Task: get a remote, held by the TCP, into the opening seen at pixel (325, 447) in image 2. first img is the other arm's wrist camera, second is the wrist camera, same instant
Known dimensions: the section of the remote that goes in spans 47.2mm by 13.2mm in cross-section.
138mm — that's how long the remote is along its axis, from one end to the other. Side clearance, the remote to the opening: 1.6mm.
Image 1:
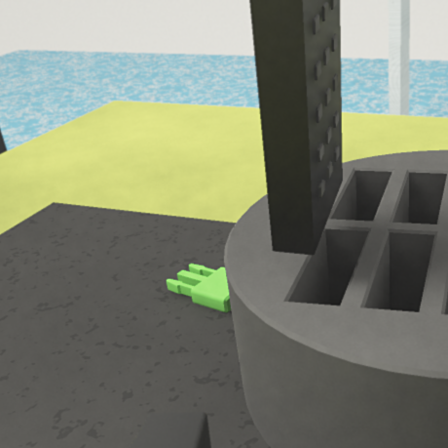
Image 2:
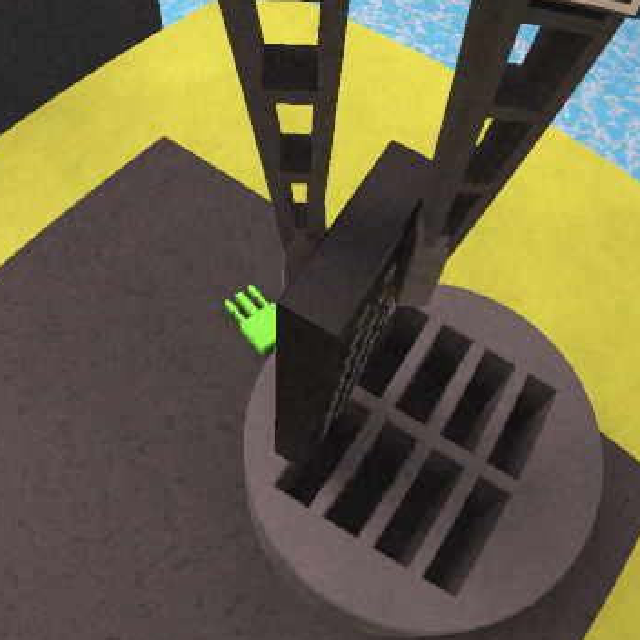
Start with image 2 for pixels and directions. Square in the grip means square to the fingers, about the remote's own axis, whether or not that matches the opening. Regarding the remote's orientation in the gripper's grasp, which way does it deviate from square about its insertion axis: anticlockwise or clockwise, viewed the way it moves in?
Clockwise
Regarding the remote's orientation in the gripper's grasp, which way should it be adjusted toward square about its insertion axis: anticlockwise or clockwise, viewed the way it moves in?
Anticlockwise
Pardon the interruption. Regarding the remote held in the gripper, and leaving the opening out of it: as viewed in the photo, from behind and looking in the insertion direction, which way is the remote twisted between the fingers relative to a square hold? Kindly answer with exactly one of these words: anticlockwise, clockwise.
clockwise
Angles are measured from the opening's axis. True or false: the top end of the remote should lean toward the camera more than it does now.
False
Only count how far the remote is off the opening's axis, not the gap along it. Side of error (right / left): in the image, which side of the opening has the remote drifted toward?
Left
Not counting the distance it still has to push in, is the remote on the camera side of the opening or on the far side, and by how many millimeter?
On the far side, 9.2 mm.
